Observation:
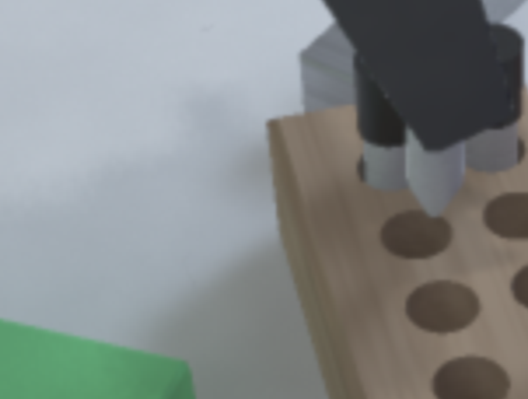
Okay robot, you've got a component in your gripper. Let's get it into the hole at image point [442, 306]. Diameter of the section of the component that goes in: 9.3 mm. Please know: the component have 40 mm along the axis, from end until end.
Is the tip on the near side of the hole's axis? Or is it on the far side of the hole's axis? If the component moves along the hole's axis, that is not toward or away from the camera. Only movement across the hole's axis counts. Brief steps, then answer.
Tip at x=434, y=211, hole at x=442, y=306
Gap along the axis ≈ 6.6 mm
Pushed straight in, it lands at x=435, y=241
Its miss has a component of 64.8 px to the far side
Scale that way ≈ 4.19 px/mm
Offset = 64.8 / 4.19 = 15.5 mm
Answer: far side

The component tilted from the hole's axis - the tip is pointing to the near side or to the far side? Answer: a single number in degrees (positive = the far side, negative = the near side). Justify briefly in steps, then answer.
Tip at x=434, y=211
10 mm back along its center line: x=435, y=169
If it were straight, that would be at x=432, y=164
The difference has a component of 4.8 px to the near side
At about 4.09 px/mm, that's 4.8 / 4.09 = 1.2 mm
Its back end leans asin(1.2 / 10) = 7° that way, so its tip points to the far side
Answer: 7

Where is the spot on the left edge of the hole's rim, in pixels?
x=404, y=307

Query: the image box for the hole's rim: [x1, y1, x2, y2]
[404, 280, 480, 333]

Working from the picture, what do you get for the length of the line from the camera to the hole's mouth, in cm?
30.9 cm

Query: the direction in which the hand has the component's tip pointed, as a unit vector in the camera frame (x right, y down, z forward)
[-0.05, 0.54, 0.84]
